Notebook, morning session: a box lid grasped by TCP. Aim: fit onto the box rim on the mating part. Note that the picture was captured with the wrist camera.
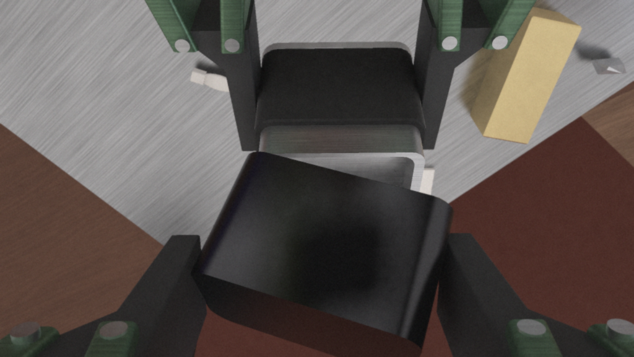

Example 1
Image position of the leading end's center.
(346, 206)
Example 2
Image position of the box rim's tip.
(340, 186)
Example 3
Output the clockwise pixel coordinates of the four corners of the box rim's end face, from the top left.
(256, 153), (427, 152), (414, 215), (264, 216)
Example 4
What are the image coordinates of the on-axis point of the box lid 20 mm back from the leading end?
(323, 272)
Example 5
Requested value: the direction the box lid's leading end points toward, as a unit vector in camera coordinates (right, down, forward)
[0.32, -0.81, 0.48]
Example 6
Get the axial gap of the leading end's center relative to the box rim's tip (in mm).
21.7
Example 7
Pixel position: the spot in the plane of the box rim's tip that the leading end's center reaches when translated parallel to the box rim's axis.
(343, 150)
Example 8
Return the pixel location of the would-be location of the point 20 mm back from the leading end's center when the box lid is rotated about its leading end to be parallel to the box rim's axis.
(349, 268)
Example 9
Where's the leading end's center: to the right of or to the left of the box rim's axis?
right
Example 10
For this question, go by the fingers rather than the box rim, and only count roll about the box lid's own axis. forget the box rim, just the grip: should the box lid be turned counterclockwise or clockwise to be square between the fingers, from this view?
clockwise
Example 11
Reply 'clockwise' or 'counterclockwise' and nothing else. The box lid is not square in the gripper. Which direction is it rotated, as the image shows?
counterclockwise
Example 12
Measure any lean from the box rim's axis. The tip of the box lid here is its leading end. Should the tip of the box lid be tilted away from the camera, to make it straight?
Yes
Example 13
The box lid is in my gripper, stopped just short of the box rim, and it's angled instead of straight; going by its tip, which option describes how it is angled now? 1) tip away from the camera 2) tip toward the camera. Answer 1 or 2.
2
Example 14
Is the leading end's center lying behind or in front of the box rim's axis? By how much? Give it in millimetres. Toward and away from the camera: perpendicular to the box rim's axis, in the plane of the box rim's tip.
15.8 mm in front
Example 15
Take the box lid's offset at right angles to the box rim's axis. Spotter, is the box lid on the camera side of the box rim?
Yes
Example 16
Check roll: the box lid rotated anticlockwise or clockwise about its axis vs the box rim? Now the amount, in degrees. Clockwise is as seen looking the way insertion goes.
0 deg
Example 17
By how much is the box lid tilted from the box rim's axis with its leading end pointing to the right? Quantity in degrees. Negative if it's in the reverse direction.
19
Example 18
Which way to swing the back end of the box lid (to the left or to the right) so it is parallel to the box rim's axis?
right
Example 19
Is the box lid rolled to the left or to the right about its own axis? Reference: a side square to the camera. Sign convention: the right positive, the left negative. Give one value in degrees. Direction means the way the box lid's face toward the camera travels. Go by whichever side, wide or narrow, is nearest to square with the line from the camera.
-9
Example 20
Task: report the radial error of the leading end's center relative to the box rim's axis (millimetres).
15.8
